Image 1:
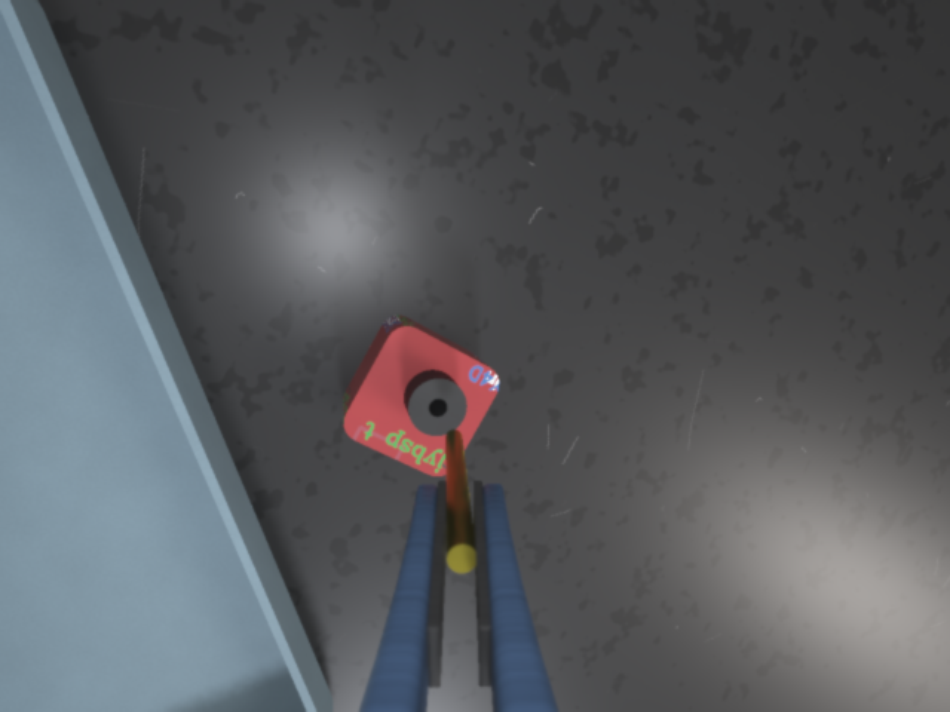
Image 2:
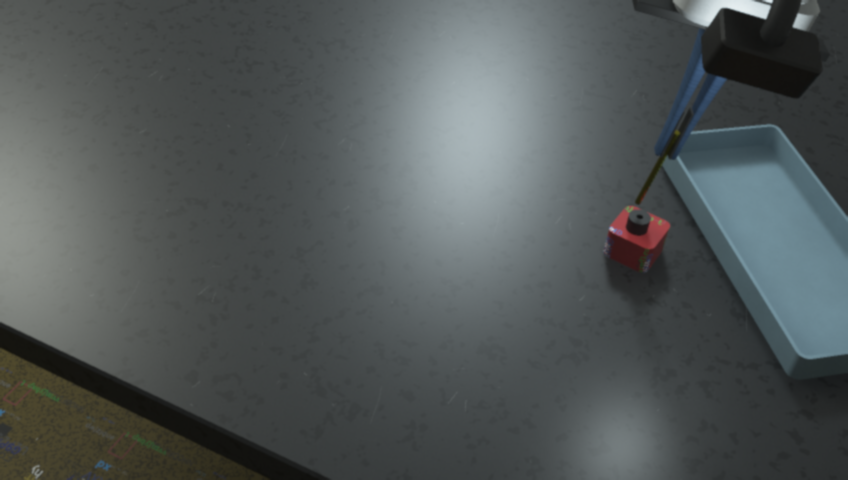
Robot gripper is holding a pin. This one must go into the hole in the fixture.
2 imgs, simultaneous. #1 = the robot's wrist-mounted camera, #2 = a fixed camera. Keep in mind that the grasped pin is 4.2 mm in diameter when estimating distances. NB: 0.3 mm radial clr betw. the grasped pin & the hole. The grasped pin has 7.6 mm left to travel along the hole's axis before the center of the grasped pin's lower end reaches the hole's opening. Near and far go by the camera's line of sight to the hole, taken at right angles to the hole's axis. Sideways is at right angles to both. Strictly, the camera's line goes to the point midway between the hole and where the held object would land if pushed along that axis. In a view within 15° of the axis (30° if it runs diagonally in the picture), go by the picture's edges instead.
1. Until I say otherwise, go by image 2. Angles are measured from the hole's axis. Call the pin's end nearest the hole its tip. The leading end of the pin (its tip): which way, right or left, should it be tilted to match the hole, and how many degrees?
Right, 10°

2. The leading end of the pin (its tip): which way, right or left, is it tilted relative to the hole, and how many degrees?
Left, 10°

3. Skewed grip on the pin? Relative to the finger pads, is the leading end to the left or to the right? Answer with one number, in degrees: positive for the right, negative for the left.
2

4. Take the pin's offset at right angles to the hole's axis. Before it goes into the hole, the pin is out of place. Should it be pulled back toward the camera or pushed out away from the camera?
Pulled back

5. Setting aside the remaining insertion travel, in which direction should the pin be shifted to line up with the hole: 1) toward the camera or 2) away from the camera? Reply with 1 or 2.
1

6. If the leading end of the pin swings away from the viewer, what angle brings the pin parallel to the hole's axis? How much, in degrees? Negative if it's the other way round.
-2

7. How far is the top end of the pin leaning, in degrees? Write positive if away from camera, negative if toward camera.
-2°

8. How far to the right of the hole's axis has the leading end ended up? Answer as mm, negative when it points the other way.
-4.0

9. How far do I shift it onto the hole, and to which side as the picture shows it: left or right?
4.0 mm to the right
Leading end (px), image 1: (453, 437)
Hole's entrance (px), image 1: (438, 407)
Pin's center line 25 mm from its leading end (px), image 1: (456, 468)
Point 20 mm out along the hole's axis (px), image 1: (452, 432)
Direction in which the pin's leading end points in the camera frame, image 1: [-0.05, -0.12, 0.99]
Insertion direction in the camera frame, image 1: [-0.22, -0.19, 0.96]
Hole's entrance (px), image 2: (639, 216)
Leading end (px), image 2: (637, 202)
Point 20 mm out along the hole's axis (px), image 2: (646, 194)
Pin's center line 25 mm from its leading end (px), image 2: (651, 177)
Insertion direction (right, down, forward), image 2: [-0.05, 0.72, 0.69]
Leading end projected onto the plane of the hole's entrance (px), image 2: (635, 210)
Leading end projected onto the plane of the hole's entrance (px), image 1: (448, 428)

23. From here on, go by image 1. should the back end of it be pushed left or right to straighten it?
right
